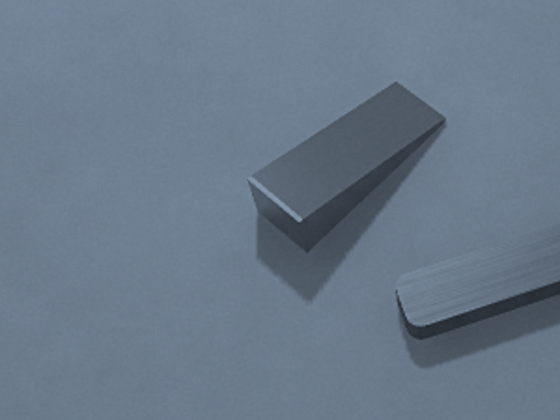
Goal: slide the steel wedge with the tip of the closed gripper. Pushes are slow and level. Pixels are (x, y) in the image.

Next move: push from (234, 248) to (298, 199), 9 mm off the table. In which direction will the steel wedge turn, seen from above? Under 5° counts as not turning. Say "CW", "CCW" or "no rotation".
no rotation

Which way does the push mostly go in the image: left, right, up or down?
right
